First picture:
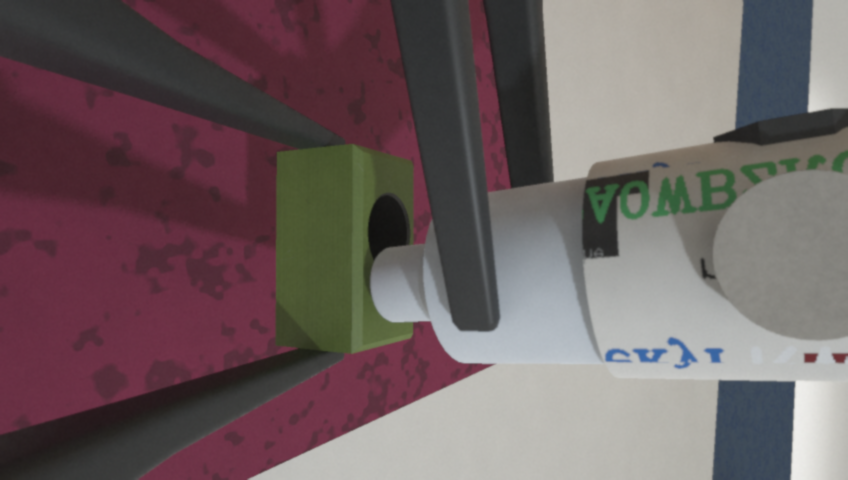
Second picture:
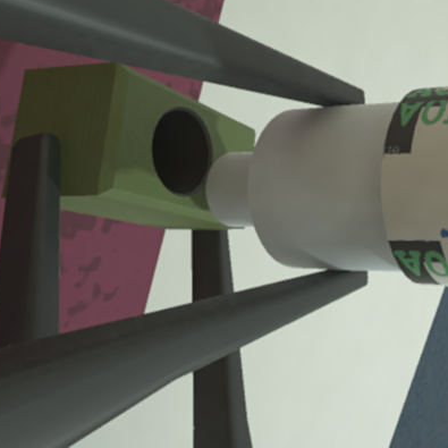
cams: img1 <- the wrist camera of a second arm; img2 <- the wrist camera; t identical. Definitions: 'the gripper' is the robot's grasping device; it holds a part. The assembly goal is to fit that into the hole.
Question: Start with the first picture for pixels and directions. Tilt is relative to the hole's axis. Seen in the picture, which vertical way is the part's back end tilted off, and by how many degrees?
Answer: Up, 5.4°

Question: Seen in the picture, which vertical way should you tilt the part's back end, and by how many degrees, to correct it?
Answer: Down, 5.4°

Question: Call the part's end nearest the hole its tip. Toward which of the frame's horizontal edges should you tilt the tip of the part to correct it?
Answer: Toward the top edge

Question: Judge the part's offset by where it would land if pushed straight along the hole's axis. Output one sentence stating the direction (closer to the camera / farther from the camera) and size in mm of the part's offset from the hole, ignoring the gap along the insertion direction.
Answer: The part is 6 mm closer to the camera.

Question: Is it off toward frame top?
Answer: No

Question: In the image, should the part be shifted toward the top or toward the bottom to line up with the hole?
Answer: Toward the top

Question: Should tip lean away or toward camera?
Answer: toward
